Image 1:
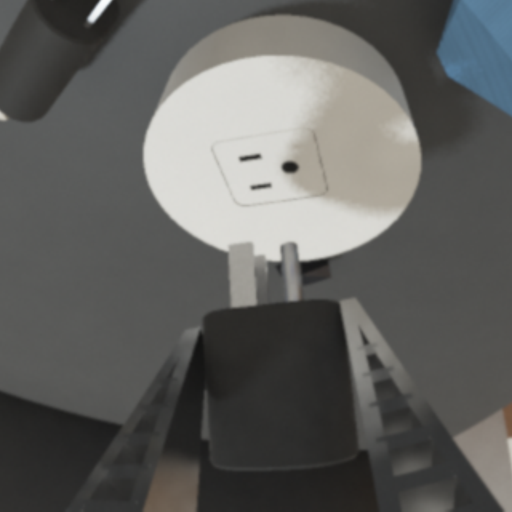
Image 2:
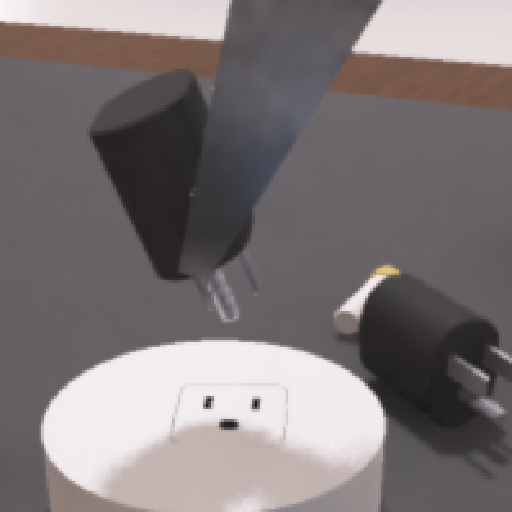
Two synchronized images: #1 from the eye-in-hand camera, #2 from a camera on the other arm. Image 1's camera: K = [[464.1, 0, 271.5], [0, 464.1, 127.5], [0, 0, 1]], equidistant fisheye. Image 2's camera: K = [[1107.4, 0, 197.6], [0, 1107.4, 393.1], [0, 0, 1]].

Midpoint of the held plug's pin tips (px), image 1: [266, 247]
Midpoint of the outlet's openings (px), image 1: [271, 170]
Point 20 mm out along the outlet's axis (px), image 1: [268, 218]
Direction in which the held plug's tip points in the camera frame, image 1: [-0.08, -0.85, 0.52]
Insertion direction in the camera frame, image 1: [0.05, -0.62, 0.79]
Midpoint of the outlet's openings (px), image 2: [230, 413]
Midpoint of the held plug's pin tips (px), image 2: [233, 305]
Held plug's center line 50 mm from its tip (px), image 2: [150, 121]
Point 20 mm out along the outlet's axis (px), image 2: [229, 344]
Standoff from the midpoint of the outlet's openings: 31 mm
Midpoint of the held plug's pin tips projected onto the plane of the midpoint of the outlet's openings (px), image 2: [235, 414]
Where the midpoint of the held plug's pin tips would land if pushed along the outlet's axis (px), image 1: [272, 166]
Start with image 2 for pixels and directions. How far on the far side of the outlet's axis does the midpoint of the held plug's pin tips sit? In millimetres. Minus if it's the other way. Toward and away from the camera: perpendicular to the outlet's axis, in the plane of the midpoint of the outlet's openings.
-1
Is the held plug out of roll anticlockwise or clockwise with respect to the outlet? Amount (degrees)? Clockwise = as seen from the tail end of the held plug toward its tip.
Clockwise, 1°
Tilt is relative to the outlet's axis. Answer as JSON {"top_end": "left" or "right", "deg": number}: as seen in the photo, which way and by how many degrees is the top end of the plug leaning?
{"top_end": "left", "deg": 22}
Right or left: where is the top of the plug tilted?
left
